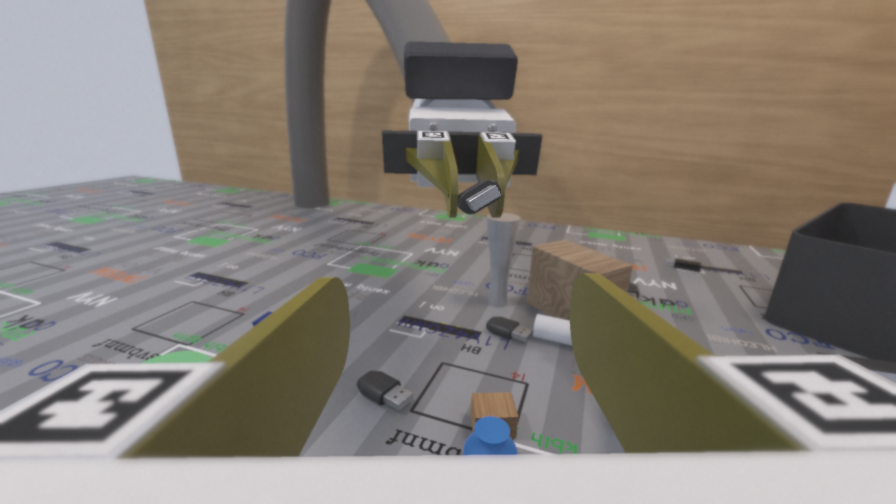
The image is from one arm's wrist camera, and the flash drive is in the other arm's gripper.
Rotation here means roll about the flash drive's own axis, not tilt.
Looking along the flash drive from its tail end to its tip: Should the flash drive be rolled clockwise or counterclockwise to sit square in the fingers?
Counterclockwise
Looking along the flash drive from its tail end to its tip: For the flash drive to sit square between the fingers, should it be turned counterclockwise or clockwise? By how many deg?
31° counterclockwise
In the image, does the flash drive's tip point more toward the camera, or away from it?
Toward
